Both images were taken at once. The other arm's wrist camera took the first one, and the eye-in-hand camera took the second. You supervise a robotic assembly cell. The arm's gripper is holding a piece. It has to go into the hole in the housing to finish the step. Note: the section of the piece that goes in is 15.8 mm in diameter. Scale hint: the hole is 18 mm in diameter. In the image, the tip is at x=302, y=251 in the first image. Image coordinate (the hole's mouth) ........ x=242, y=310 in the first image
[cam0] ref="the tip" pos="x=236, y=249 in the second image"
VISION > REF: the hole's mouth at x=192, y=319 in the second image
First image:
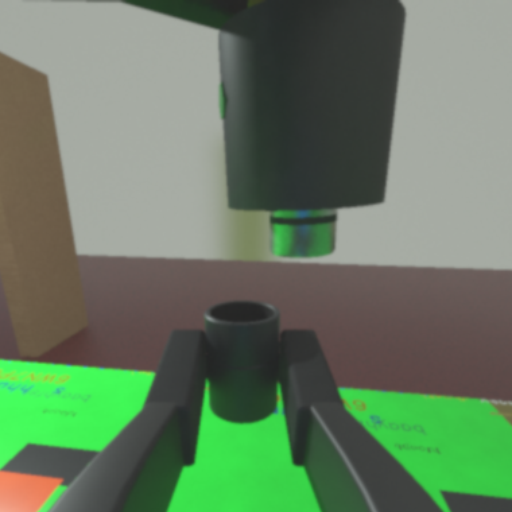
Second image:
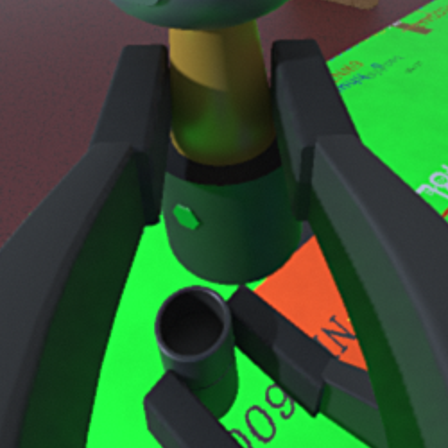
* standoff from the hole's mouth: 17 mm
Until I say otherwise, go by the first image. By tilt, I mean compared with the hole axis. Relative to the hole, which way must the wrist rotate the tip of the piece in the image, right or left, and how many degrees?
Left, 2 degrees
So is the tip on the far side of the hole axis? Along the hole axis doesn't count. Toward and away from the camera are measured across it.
no
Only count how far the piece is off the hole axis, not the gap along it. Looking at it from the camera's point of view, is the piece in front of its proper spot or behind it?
front
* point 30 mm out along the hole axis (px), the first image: x=241, y=195
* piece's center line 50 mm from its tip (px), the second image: x=220, y=99
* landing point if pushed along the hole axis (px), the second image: x=241, y=291
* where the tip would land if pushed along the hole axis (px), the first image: x=298, y=316
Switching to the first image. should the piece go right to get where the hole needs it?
no
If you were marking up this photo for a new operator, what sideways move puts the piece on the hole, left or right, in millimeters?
Left, 15 mm
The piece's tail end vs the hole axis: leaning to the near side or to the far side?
near side
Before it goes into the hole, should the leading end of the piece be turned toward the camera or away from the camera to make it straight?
toward
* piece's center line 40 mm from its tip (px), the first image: x=306, y=48
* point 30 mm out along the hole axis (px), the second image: x=177, y=241
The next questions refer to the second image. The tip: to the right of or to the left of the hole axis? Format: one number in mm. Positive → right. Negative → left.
15
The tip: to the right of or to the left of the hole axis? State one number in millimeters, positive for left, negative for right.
-15
